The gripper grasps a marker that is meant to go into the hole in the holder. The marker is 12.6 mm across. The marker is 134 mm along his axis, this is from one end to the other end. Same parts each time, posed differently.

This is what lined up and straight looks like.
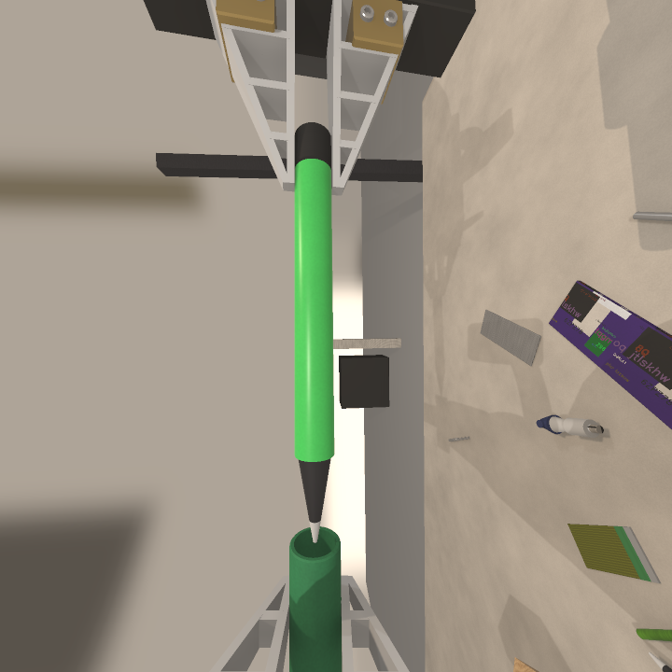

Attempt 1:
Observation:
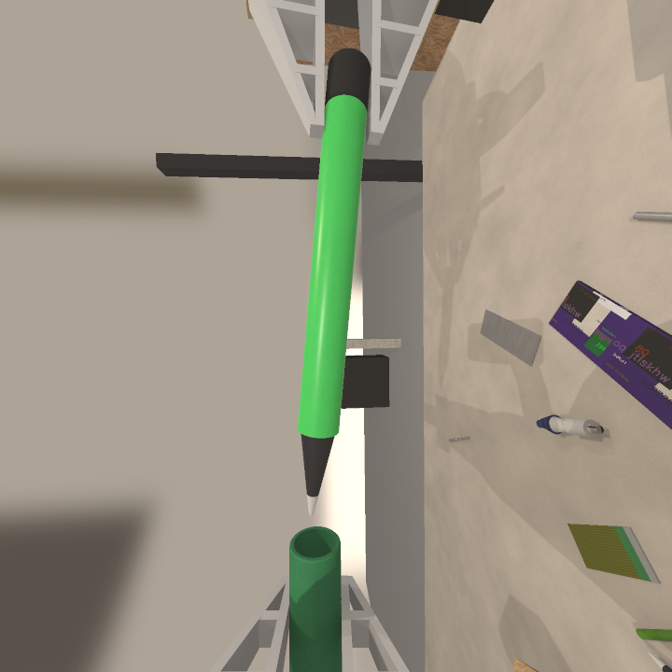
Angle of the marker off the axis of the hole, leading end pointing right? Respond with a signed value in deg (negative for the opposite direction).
-5
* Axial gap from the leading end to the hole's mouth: 9.2 mm

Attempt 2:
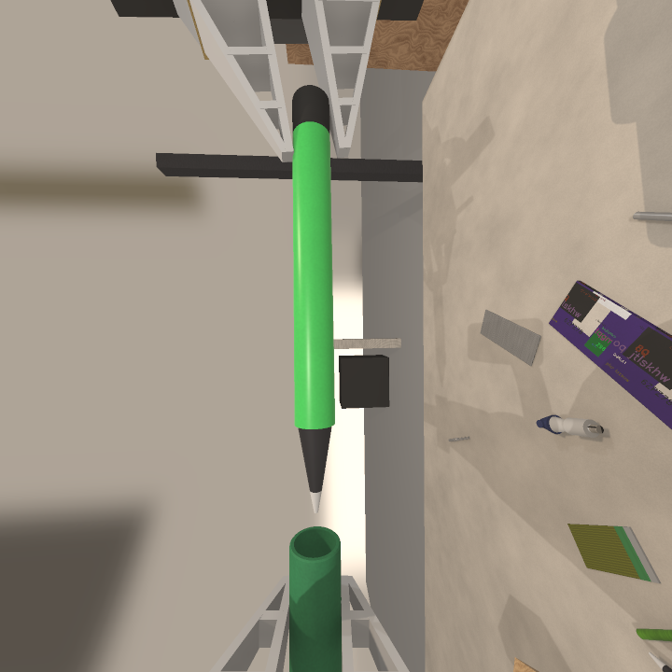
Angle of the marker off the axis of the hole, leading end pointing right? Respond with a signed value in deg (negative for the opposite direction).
0
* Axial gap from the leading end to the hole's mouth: 10.2 mm

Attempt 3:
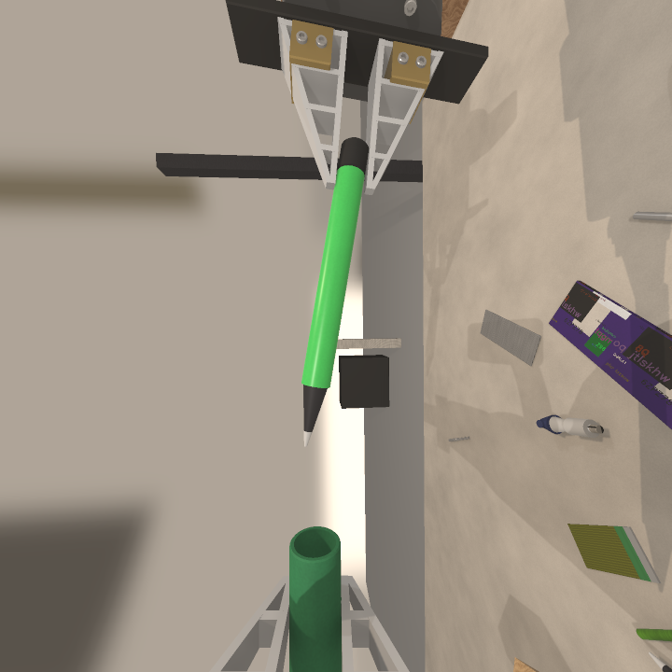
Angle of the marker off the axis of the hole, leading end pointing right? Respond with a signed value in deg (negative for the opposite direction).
-10
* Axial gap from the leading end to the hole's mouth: 19.1 mm

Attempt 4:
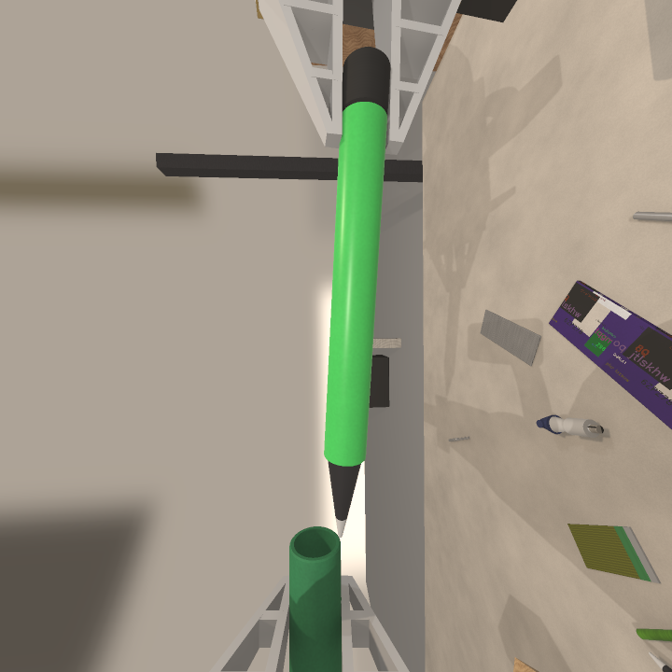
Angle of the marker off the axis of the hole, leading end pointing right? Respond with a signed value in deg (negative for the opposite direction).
-3
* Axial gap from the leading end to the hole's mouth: 2.1 mm

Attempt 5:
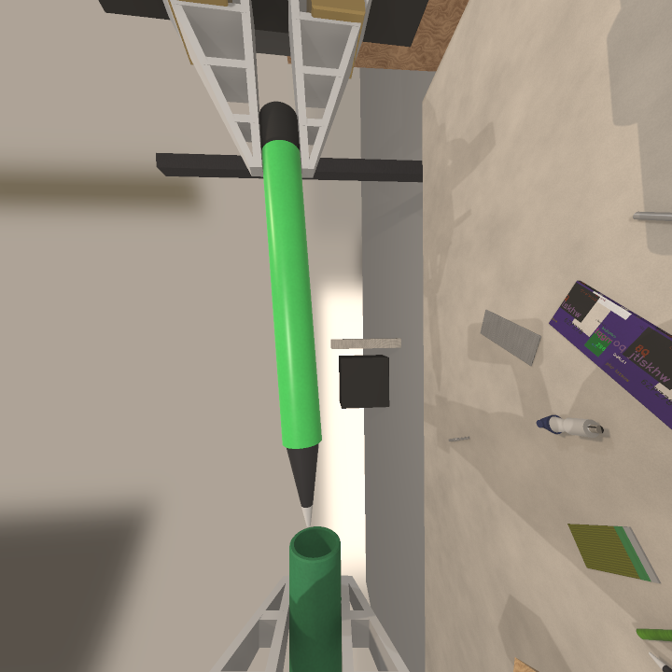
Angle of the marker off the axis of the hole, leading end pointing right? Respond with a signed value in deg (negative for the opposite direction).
4
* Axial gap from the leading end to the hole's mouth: 4.3 mm
